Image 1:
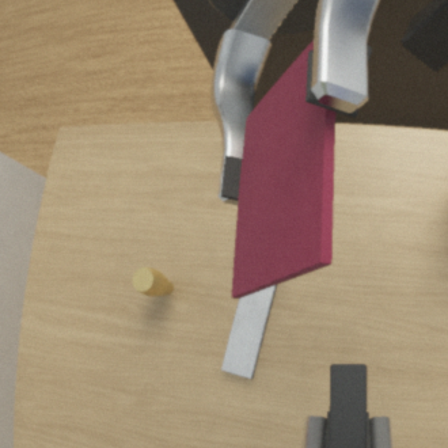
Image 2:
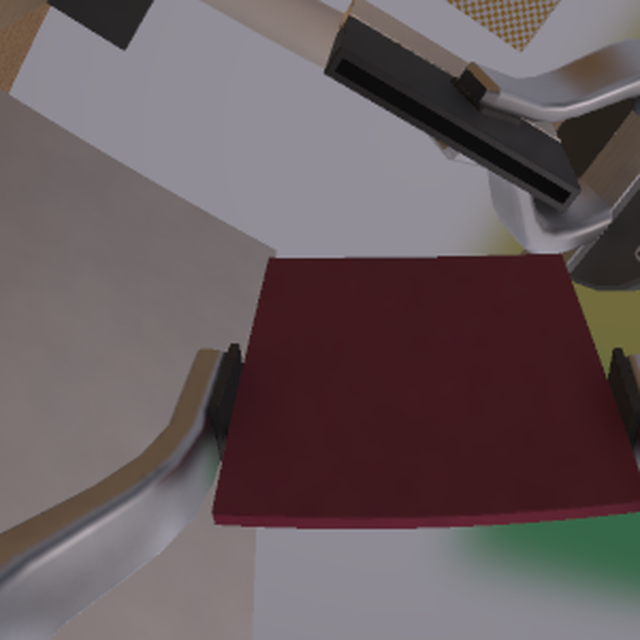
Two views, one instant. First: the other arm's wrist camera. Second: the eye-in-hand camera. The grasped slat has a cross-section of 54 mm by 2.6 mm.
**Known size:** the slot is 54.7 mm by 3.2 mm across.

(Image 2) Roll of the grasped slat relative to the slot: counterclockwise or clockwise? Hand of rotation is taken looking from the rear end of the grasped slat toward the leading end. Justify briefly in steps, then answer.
Across its leading end, its midline runs from [269, 262] to [560, 258]
Matched to the slot, that would run from [285, 194] to [532, 320]
So it's rolled about 32° counterclockwise
Answer: counterclockwise
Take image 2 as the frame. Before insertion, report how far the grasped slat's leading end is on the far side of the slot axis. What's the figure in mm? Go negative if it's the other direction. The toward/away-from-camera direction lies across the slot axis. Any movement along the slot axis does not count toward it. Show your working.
Image 2: leading end at [415, 262], slot at [458, 134]
Image 1: leading end at [271, 284], slot at [348, 369]
Let g be the gap along the axis, d the offset away from image 2's camera, and s the offset to the right in image 2
s ≈ -9.7 mm
In image 2 it looks 21.9 mm out along the axis: 0.39 g + 0.92 d + 0.08 s = 21.9
In image 1 it looks 20.0 mm out along the axis: 1.0 g + 0.02 d + 0.03 s = 20.0
Solving: g = 20.0 mm, d = 16.2 mm
Answer: 16.2
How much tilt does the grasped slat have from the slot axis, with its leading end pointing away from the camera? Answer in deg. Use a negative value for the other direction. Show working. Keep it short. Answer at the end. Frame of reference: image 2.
Leading end at [415, 262]
50 mm back along its center line: [429, 468]
If it were straight, that would be at [419, 466]
The difference has a component of 2.9 px away from the camera
At about 5.01 px/mm, that's 2.9 / 5.01 = 0.6 mm
Its rear end leans asin(0.6 / 50) = 1° that way, so its leading end points toward the camera
Answer: -1
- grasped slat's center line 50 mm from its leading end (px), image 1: [282, 104]
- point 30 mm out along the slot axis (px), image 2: [468, 207]
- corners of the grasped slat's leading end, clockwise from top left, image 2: [268, 256], [561, 252], [560, 264], [270, 268]
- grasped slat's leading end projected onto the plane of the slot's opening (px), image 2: [415, 210]
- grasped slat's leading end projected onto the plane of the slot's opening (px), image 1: [268, 368]
